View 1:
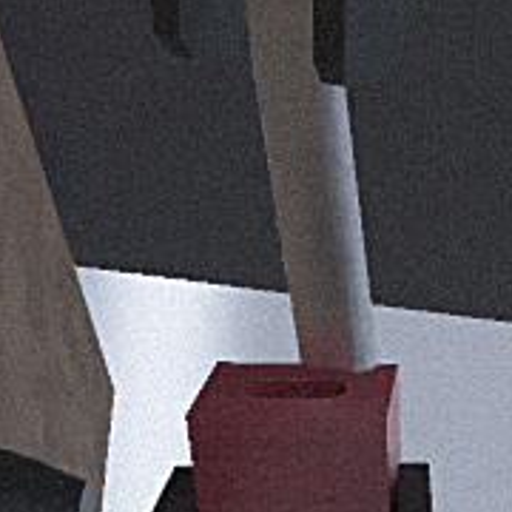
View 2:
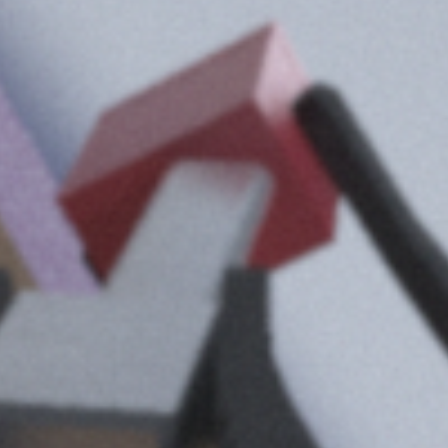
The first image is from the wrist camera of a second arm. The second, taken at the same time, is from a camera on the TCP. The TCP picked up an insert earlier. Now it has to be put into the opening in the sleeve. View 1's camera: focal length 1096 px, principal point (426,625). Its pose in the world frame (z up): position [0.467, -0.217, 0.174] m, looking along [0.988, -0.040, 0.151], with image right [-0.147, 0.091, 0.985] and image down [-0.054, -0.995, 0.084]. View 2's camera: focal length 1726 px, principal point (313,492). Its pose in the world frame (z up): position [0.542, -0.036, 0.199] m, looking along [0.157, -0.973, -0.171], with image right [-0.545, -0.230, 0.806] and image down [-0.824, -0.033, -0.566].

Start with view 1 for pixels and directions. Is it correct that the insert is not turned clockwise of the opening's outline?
No
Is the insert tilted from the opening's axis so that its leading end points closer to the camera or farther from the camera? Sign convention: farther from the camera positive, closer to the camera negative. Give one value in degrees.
-1
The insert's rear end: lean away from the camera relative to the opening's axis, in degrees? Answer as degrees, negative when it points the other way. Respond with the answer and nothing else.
1
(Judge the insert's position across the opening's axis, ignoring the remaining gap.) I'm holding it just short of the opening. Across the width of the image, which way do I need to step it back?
To the left.
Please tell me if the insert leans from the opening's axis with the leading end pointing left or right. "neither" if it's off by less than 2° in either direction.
Right
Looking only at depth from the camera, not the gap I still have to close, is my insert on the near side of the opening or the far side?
It's on the far side.
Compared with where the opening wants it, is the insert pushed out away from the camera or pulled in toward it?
Pushed out
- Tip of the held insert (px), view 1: (338,363)
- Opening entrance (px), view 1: (296,388)
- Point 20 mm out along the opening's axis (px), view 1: (282,208)
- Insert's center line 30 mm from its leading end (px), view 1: (298,80)
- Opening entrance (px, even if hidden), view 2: (194,221)
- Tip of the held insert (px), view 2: (220,182)
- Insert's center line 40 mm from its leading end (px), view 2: (130,373)
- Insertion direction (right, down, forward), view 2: [0.05, -0.48, 0.87]
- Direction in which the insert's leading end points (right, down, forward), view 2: [0.12, -0.51, 0.85]
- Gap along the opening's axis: 2 mm
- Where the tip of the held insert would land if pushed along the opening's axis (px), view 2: (222,175)
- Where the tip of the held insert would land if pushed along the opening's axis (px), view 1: (339,379)
